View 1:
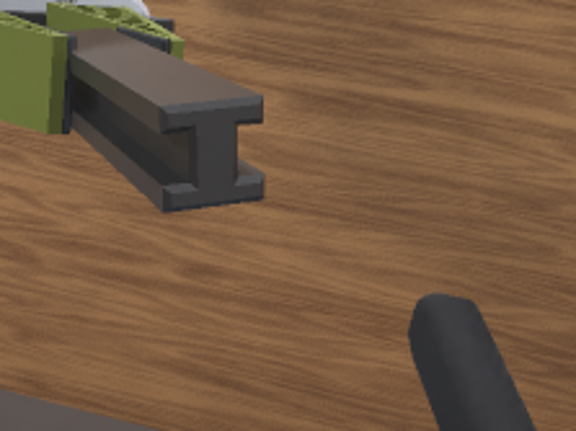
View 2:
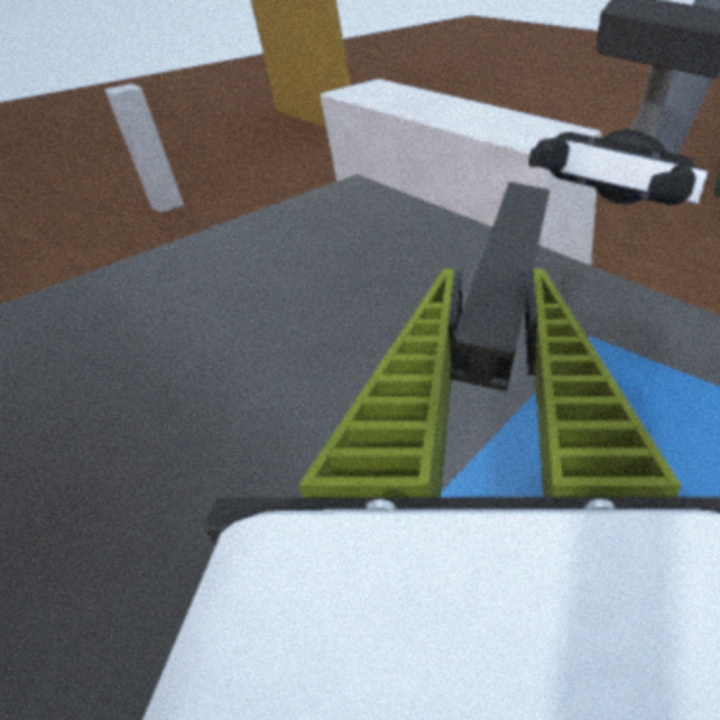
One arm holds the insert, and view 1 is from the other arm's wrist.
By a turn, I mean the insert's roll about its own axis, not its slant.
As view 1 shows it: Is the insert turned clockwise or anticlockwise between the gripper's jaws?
anticlockwise
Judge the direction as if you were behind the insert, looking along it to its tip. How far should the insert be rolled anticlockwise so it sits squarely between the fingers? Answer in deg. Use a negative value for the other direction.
8
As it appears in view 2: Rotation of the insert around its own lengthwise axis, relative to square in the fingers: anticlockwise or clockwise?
clockwise
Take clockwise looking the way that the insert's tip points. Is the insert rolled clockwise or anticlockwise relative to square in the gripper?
clockwise
